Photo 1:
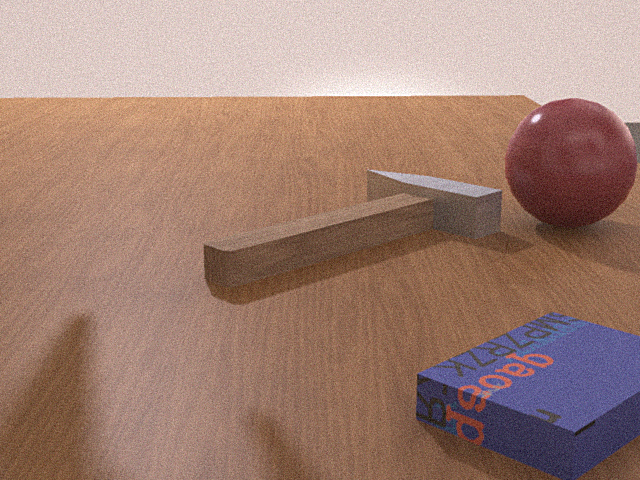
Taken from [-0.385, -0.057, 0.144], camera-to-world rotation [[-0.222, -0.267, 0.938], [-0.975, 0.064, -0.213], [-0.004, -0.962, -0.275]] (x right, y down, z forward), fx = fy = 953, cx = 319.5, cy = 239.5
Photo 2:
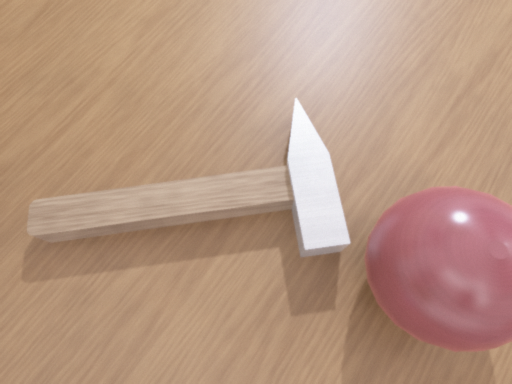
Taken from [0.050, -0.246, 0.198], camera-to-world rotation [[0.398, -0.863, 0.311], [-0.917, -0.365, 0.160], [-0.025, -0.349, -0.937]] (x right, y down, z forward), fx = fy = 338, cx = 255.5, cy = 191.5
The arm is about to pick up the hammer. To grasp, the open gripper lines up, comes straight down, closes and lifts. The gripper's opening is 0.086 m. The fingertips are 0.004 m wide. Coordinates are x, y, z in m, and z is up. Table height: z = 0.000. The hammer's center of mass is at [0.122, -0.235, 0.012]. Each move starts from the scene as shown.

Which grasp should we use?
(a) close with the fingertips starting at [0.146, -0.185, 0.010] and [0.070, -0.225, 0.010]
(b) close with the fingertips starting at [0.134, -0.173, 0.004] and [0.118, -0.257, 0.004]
(a)

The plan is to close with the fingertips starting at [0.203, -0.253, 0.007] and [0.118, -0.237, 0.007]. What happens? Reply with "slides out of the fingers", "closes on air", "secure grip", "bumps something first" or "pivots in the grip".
bumps something first

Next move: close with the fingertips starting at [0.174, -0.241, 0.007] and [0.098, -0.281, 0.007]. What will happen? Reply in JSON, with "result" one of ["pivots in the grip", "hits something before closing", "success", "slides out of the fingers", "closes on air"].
{"result": "hits something before closing"}
